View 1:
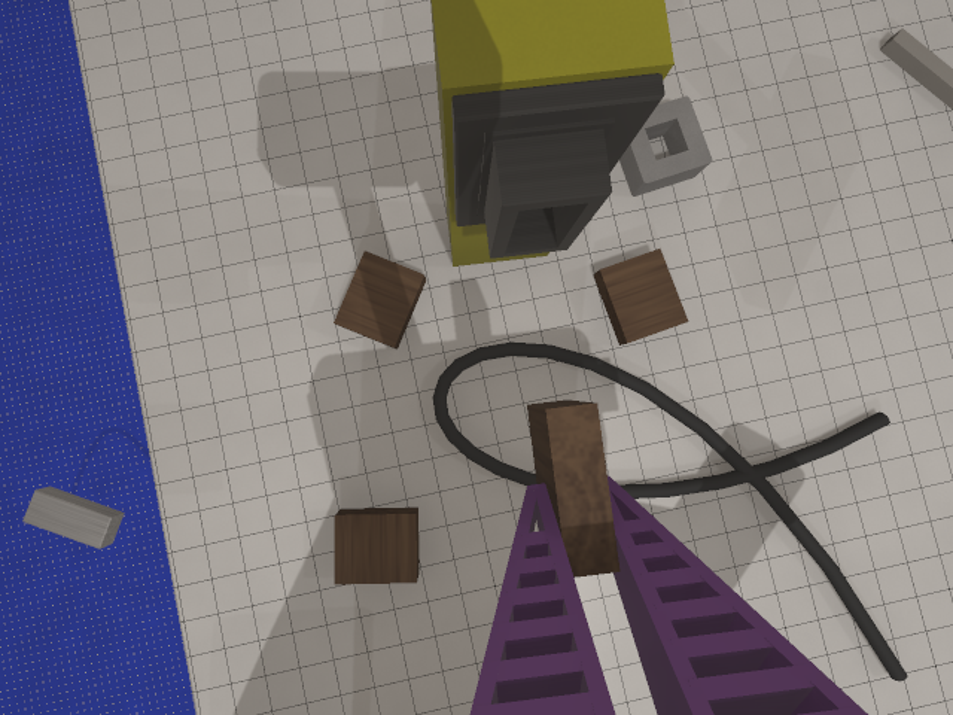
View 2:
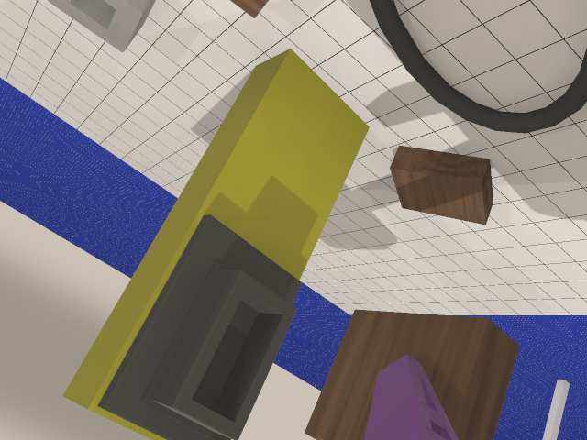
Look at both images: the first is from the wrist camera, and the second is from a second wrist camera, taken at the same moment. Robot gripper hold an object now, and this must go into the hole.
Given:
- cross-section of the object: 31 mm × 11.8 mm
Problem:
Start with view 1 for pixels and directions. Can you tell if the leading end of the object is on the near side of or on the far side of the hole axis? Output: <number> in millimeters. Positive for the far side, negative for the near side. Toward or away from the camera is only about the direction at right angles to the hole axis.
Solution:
-1
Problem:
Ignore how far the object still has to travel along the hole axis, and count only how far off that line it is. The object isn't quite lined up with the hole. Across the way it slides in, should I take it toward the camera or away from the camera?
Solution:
away
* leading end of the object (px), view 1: (557, 403)
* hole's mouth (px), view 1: (540, 231)
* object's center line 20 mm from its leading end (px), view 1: (567, 481)
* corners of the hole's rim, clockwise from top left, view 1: (518, 211), (588, 203), (557, 247), (504, 253)
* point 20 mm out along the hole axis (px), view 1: (550, 306)
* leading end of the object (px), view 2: (347, 379)
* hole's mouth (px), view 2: (240, 354)
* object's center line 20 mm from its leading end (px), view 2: (411, 392)
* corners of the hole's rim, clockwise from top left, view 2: (246, 288), (283, 314), (234, 422), (191, 399)
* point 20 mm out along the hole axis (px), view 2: (280, 361)
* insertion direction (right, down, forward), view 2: [-0.61, 0.08, 0.79]
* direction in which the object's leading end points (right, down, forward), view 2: [-0.60, 0.08, 0.79]
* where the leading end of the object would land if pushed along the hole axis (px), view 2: (243, 358)
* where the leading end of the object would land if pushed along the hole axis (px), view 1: (535, 231)
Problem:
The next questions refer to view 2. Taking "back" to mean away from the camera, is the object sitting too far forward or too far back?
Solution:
too far back
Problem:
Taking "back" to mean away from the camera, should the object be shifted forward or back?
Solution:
forward
